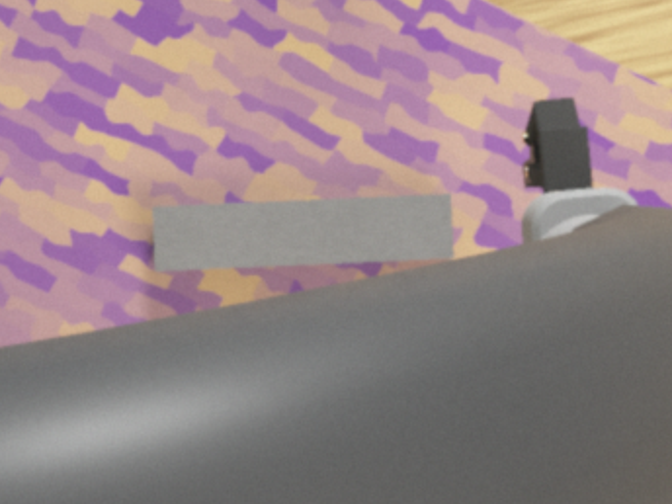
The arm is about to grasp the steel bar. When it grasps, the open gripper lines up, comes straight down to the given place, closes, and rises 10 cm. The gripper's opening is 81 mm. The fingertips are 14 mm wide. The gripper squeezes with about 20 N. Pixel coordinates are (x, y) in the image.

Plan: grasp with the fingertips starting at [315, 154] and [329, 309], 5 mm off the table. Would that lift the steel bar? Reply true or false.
true
